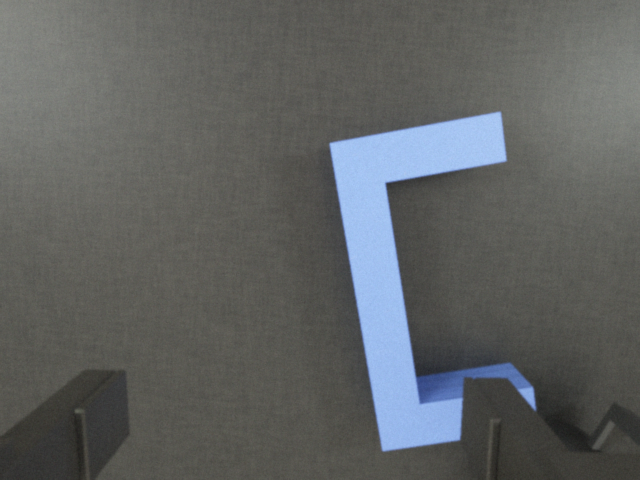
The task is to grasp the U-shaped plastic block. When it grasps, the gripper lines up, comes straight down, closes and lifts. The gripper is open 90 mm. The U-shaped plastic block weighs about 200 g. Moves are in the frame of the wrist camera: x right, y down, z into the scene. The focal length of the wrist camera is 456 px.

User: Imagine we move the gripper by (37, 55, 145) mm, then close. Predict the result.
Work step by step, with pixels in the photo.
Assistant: Open fingertips: (295, 408) and (448, 412)
Their height above the table: 13 mm
Way in: a finger hits the U-shaped plastic block at (457, 440).
Answer: A finger hits the U-shaped plastic block on the way in.
